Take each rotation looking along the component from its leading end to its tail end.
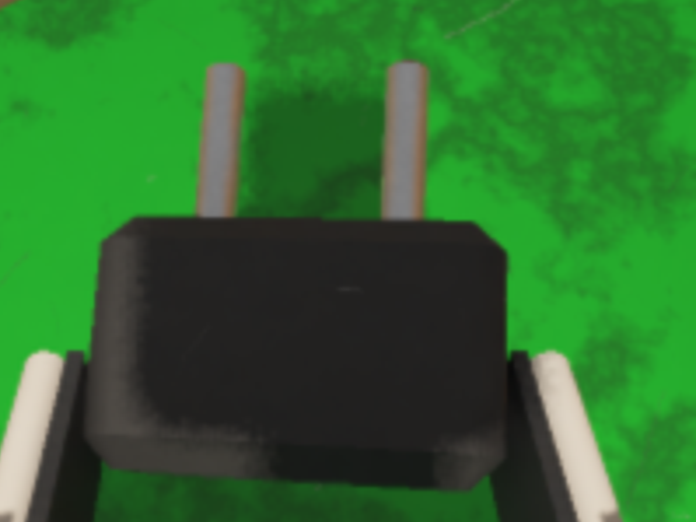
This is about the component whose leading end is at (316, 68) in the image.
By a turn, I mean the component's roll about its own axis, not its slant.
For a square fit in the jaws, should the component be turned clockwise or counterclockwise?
counterclockwise
